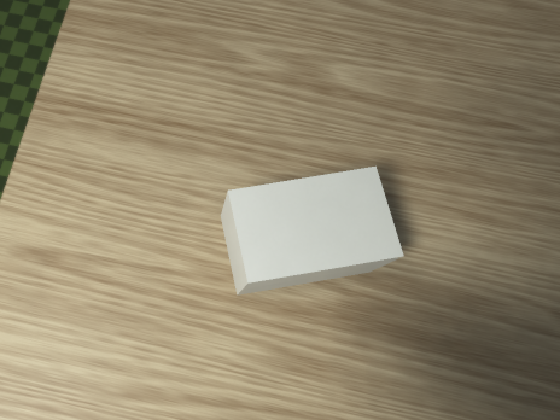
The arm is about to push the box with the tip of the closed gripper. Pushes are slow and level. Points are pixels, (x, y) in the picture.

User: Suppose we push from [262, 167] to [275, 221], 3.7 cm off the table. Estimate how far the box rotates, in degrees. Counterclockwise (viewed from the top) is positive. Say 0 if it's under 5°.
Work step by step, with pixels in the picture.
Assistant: In the picture, it goes mostly down.
The center of mass is at [303, 234]. Projected to the push's height, it's at [308, 228].
The push's line passes left of the center of mass.
Pushing down, left of the center of mass, turns it counterclockwise.
Answer: 26
